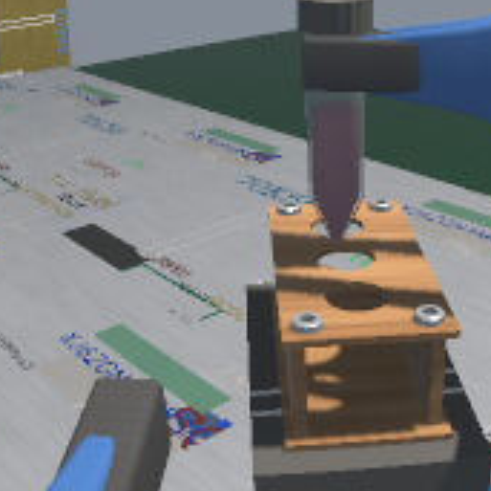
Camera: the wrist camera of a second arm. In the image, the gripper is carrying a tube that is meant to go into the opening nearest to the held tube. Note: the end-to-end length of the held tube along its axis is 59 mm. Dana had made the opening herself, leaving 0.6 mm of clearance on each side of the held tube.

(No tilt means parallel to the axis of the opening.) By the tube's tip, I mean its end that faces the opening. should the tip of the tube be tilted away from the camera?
no
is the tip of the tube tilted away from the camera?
yes
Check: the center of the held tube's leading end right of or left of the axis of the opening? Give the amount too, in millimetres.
left, 2.2 mm
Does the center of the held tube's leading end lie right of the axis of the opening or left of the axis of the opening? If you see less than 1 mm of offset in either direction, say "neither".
left
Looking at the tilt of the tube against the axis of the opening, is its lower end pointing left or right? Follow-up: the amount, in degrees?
0 deg
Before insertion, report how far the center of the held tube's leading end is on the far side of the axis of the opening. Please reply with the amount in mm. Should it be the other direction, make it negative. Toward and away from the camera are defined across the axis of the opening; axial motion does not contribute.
1.1
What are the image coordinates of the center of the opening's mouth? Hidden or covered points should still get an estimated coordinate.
[346, 258]
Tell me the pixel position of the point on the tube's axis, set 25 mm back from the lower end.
[335, 142]
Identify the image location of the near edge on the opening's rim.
[346, 270]
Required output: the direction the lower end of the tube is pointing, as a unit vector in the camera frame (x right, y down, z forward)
[0.00, 0.92, 0.40]
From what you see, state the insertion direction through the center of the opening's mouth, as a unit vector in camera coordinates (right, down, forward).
[0.00, 0.95, 0.30]
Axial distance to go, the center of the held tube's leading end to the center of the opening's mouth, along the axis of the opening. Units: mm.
4.7 mm
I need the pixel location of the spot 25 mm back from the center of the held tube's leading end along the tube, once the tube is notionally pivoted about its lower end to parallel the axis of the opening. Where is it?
[336, 138]
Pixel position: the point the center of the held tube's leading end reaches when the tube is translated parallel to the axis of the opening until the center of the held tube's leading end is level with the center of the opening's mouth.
[336, 256]
